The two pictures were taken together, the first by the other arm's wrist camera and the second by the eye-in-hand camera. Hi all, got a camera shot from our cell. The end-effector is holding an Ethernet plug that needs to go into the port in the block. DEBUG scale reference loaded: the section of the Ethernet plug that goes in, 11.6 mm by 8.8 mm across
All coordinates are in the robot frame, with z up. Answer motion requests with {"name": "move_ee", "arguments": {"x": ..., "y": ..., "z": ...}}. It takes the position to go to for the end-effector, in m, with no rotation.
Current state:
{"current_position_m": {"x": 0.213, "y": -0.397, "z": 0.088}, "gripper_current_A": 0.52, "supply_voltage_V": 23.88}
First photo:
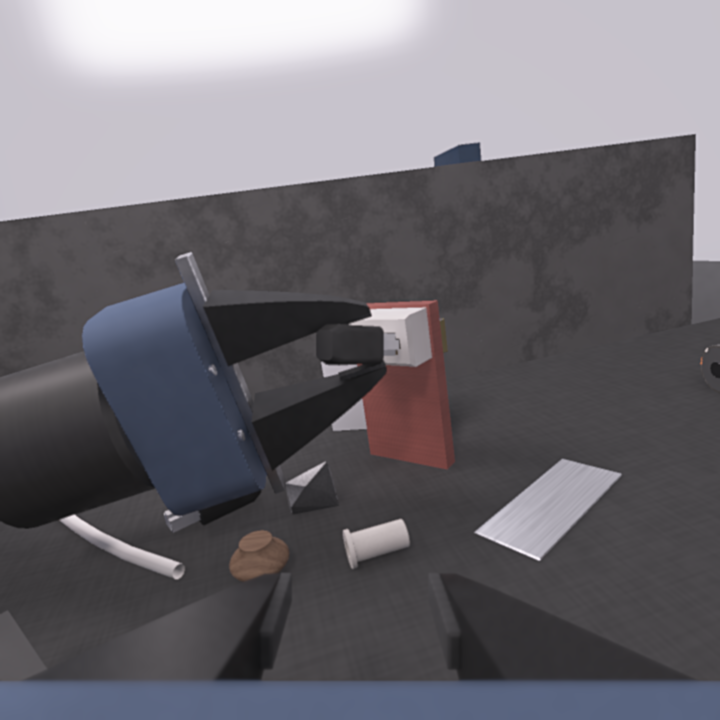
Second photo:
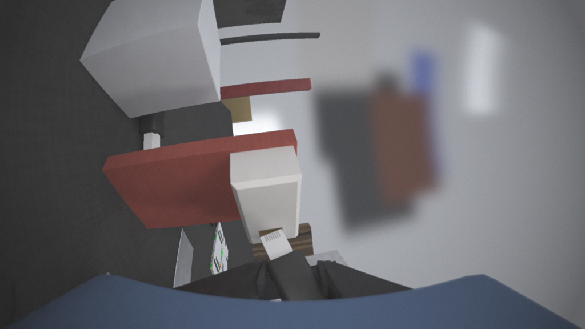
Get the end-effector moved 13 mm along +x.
{"name": "move_ee", "arguments": {"x": 0.226, "y": -0.397, "z": 0.088}}
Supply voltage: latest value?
23.88 V
